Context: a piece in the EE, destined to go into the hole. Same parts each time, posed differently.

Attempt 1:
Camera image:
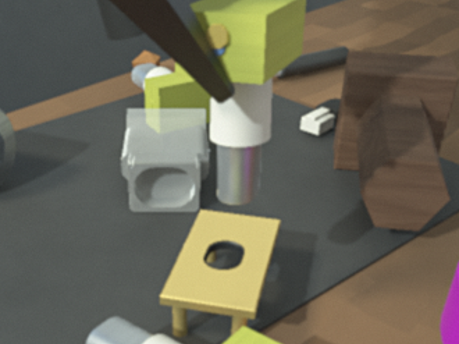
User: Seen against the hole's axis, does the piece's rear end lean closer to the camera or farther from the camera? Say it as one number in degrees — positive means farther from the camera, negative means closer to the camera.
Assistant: +6
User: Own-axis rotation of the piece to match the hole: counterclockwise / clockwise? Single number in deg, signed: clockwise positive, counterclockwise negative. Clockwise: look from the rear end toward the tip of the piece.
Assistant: -9

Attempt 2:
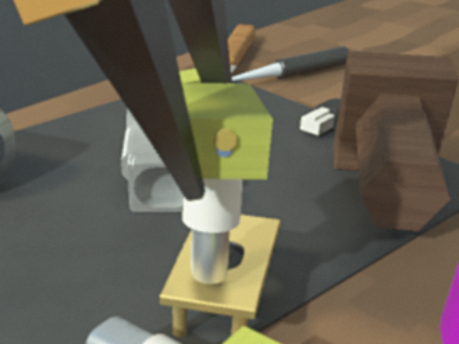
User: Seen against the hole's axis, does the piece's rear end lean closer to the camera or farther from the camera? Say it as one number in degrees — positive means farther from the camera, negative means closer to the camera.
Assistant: +7
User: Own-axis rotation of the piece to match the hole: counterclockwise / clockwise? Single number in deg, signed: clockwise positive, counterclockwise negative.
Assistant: +19

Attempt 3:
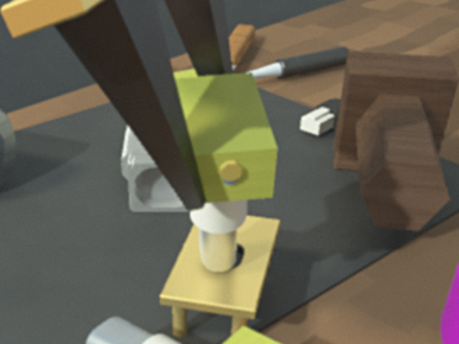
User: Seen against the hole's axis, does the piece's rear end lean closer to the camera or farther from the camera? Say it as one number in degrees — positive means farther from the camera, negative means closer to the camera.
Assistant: -11
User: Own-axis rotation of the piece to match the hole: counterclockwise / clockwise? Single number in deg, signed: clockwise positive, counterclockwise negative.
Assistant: +21

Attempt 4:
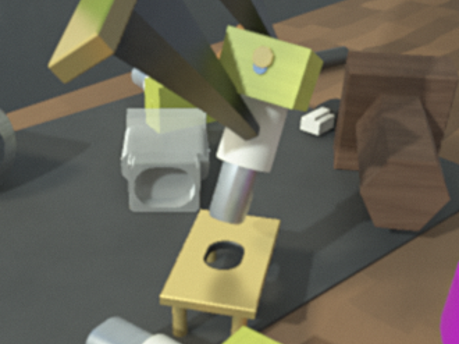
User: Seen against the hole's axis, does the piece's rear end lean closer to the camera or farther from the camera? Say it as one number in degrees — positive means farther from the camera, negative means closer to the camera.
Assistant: +19
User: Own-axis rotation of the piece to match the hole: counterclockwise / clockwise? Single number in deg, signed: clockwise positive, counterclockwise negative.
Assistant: -5

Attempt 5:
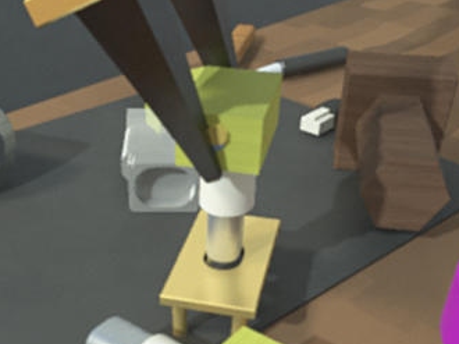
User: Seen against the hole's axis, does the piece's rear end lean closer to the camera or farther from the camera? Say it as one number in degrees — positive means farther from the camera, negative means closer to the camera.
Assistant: 0
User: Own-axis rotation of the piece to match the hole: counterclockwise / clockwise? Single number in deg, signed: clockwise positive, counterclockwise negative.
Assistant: 0
